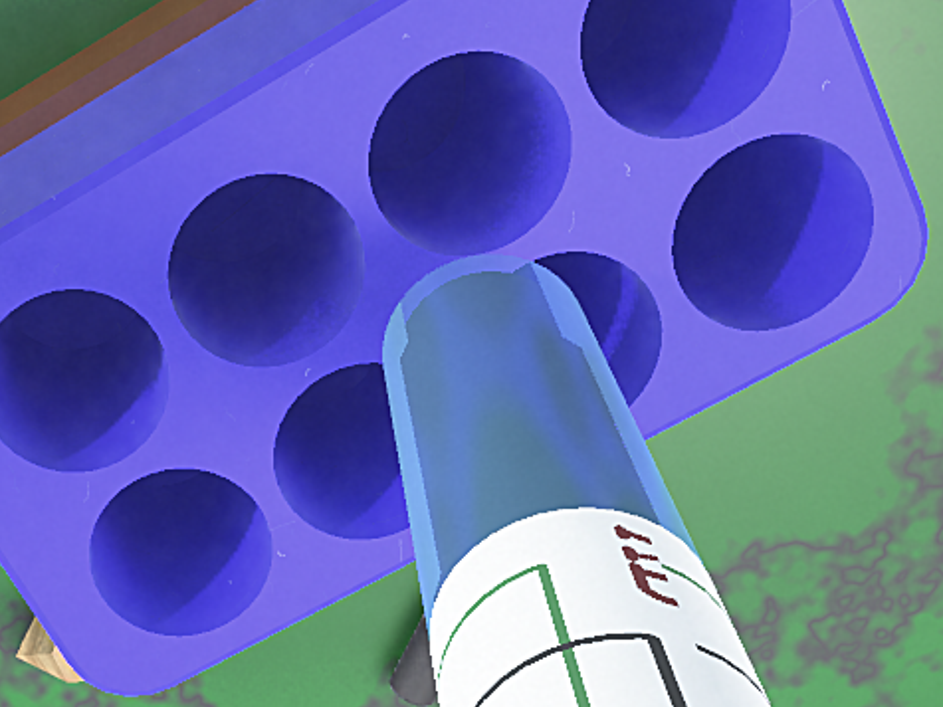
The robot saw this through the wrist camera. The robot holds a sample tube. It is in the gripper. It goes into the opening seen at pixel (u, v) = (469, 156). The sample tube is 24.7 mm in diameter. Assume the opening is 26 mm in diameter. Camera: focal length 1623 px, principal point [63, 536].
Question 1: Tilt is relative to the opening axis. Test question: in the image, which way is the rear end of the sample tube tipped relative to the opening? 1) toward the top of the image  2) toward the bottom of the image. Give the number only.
2
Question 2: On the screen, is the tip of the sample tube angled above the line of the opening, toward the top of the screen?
Yes
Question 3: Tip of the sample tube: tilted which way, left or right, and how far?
6.0° to the right
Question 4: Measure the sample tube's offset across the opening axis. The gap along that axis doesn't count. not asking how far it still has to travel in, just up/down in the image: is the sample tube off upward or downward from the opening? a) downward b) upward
a
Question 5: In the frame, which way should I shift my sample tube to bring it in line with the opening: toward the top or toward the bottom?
top
